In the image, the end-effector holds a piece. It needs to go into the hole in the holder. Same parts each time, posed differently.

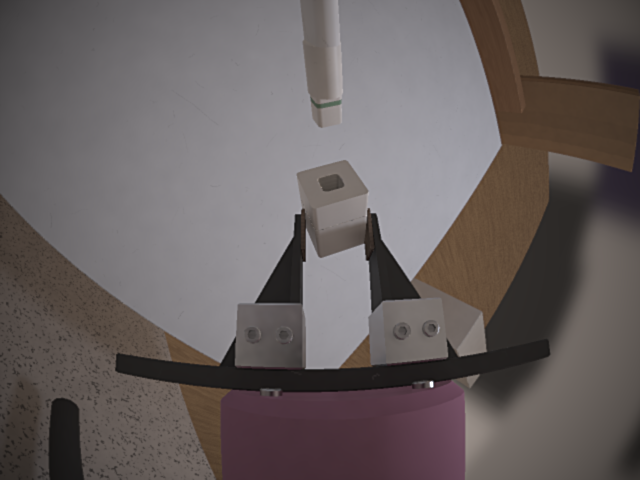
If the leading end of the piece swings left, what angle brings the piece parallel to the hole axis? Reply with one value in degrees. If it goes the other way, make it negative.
0

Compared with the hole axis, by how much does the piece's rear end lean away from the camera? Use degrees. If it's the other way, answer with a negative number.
0

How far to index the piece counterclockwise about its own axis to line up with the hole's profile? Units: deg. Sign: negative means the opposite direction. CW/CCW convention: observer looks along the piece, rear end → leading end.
0

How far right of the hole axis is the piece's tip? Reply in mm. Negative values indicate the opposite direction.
0

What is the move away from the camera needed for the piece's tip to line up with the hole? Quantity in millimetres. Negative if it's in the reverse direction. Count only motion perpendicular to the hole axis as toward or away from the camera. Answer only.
0
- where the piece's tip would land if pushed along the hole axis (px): (331, 182)
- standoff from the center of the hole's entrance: 21 mm

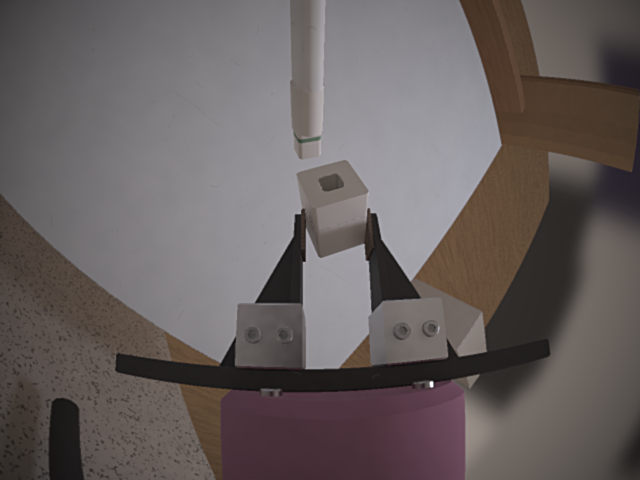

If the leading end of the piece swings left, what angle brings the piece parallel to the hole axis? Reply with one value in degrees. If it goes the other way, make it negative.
-5

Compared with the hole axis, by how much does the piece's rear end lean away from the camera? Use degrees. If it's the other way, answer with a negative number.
0

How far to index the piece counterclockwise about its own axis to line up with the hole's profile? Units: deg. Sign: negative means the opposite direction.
0

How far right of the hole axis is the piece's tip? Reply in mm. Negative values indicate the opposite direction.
-6

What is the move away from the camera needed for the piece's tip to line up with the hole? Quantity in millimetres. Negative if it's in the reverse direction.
-3
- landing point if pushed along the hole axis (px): (310, 178)
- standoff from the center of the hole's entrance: 10 mm
